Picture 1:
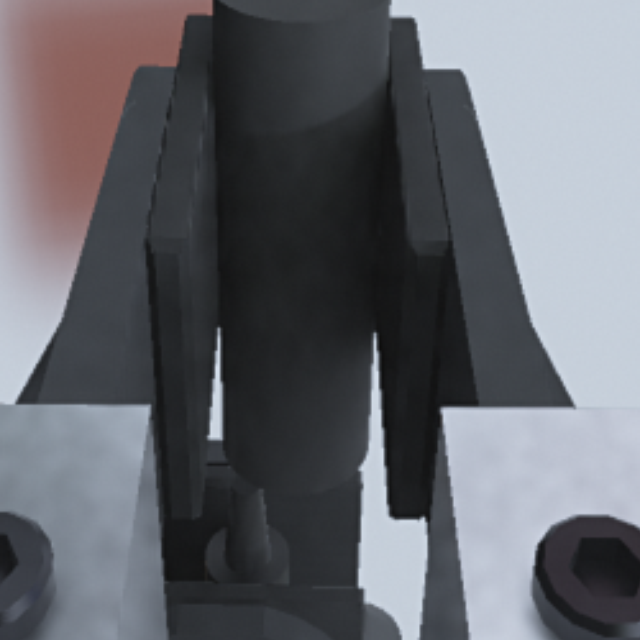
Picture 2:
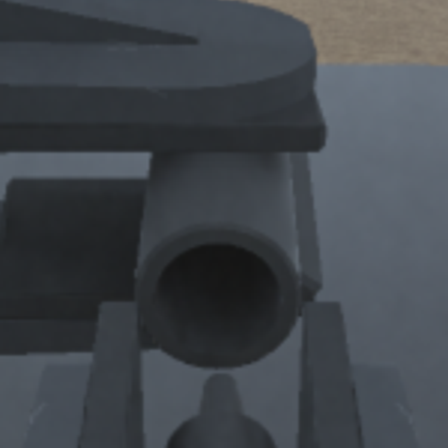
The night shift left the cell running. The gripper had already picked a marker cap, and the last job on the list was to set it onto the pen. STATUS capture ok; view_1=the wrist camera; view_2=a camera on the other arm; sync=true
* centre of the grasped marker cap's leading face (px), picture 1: (295, 441)
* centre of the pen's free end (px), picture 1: (246, 483)
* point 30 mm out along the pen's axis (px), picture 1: (242, 120)
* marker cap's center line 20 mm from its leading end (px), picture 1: (298, 200)
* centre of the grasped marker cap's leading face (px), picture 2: (217, 300)
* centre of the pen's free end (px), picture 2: (221, 387)
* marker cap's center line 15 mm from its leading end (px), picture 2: (219, 196)
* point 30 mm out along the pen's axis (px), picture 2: (221, 179)
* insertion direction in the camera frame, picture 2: [0.00, 0.54, -0.84]
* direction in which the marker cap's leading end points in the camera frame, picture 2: [-0.01, 0.54, -0.84]
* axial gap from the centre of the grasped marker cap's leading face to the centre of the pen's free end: 4 mm
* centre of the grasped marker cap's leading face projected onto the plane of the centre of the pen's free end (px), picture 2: (217, 336)
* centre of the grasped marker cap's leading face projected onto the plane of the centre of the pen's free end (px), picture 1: (295, 487)
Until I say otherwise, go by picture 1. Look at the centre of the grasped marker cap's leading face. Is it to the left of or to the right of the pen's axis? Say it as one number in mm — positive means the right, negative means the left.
3
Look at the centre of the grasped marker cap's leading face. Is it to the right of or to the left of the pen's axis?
right
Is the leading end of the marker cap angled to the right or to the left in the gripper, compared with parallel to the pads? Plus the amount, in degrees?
0°
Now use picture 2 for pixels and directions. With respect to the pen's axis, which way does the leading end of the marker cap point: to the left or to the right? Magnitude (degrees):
0°
